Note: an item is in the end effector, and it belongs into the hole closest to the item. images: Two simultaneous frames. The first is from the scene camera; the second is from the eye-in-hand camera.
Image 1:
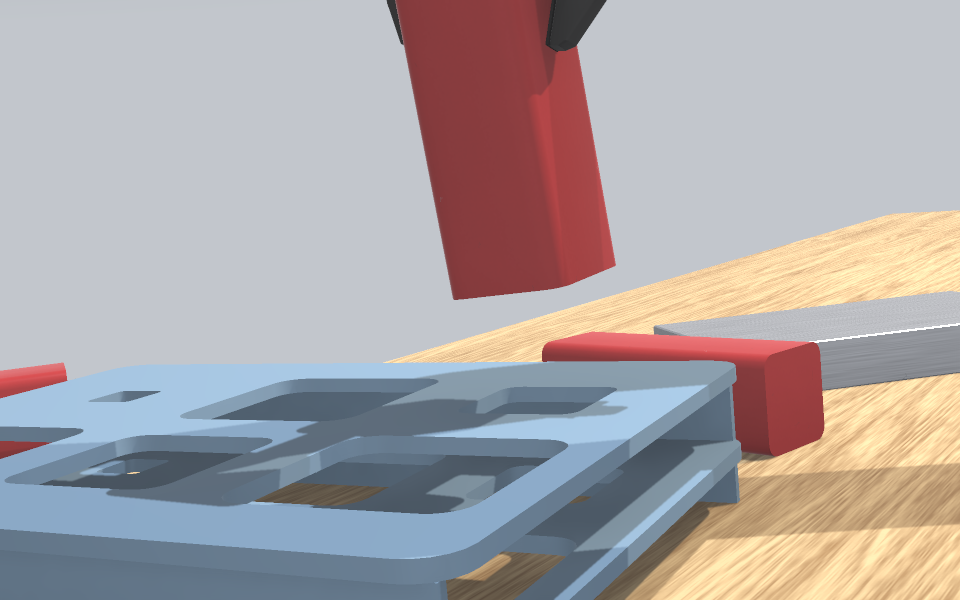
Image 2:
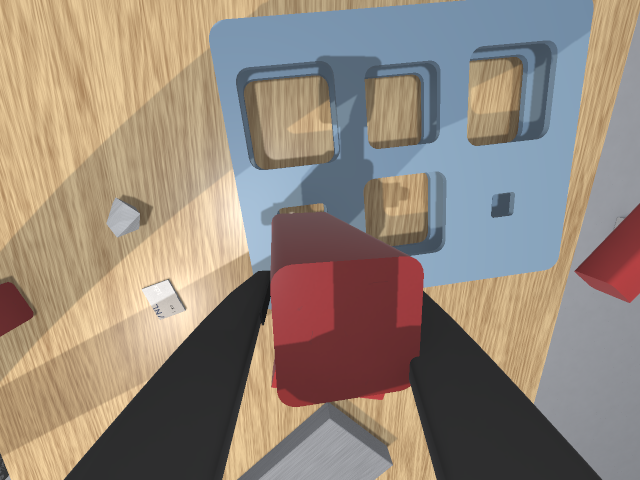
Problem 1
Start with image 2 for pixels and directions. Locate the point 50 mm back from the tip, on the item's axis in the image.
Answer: (316, 267)
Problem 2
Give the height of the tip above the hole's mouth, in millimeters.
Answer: 31.8 mm
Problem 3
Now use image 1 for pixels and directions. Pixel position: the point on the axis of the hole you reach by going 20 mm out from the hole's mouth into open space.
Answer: (532, 325)
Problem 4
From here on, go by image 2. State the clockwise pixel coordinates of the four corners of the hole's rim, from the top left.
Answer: (275, 208), (326, 202), (331, 250), (283, 257)
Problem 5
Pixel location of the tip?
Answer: (302, 242)
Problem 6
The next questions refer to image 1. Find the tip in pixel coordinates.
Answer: (535, 281)
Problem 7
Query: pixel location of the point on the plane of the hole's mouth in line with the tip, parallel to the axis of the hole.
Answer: (545, 400)
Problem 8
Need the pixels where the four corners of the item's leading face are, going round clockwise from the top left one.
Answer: (445, 301), (512, 276), (622, 263), (562, 288)
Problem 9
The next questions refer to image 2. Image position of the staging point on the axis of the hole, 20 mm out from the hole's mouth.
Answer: (305, 237)
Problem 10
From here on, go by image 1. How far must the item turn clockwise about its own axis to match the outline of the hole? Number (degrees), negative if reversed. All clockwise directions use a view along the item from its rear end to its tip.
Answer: -5
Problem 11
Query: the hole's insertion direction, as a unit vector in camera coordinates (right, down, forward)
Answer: [0.09, 0.99, 0.11]
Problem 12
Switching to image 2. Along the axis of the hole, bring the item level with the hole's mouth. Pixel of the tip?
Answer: (301, 230)
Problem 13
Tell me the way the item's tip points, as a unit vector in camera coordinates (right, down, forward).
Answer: [-0.17, -0.20, 0.97]
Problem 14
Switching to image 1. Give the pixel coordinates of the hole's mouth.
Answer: (538, 399)
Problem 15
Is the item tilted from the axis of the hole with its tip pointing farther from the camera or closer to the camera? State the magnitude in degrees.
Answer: farther, 1°
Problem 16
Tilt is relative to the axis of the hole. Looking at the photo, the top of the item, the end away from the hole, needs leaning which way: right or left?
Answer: right
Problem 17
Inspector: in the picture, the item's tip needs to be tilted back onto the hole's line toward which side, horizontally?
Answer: Left
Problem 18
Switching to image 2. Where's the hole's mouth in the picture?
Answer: (304, 230)
